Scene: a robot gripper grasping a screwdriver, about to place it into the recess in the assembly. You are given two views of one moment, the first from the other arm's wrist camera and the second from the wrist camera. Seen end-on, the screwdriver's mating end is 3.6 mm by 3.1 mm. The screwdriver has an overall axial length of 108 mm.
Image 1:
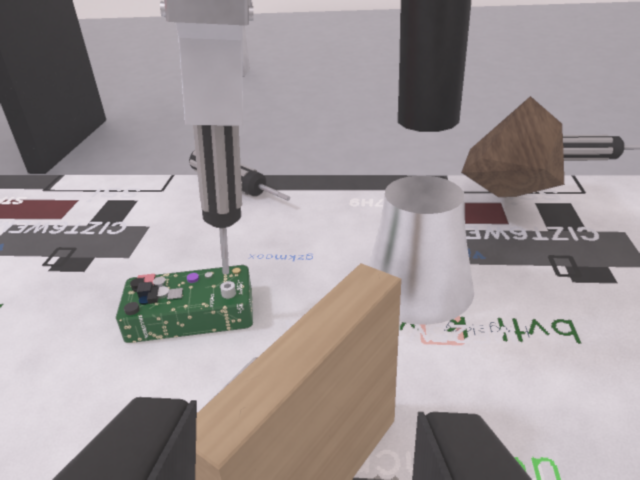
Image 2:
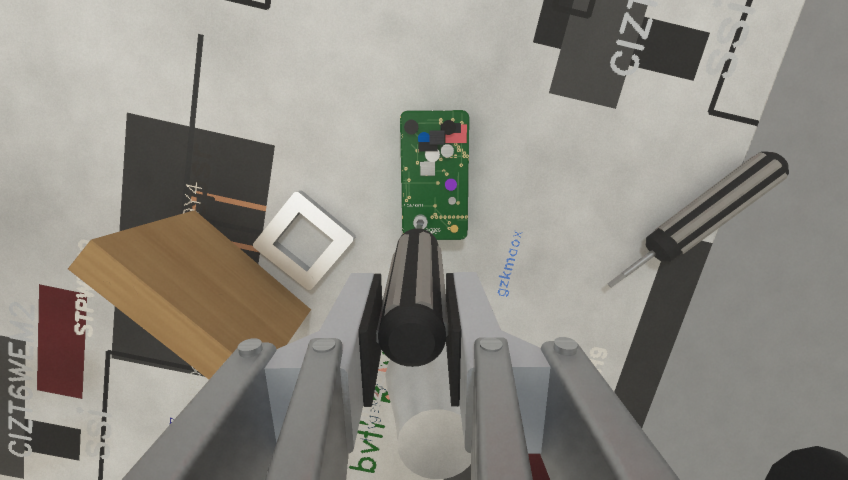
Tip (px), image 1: (226, 272)
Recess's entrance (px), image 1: (227, 285)
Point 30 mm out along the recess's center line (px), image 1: (218, 237)
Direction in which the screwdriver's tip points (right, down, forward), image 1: [-0.04, 0.83, 0.55]
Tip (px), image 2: (419, 227)
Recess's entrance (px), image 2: (420, 222)
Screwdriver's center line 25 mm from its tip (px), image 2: (418, 242)
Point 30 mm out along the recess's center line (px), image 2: (419, 234)
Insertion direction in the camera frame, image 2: [0.01, -0.22, 0.98]
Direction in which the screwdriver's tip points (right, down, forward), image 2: [0.01, -0.31, 0.95]
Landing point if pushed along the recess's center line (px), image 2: (419, 223)
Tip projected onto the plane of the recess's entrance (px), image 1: (228, 286)
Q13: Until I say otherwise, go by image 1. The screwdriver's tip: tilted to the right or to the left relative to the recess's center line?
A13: Left
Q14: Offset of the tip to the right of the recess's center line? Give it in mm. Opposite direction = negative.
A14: 0.5
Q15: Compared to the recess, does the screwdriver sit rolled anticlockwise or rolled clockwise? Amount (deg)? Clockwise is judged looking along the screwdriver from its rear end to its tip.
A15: Can't tell exactly from this view: somewhere between 26.0° clockwise and 9.0° anticlockwise. A closer look or another angle would help.
